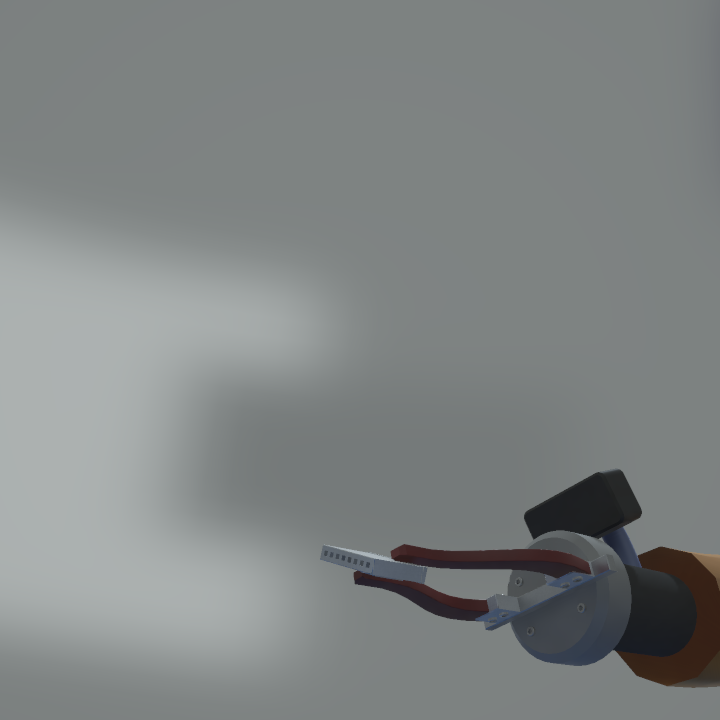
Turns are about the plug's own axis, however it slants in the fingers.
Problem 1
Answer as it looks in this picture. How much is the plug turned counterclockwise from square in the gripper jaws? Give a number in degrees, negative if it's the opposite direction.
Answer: -32
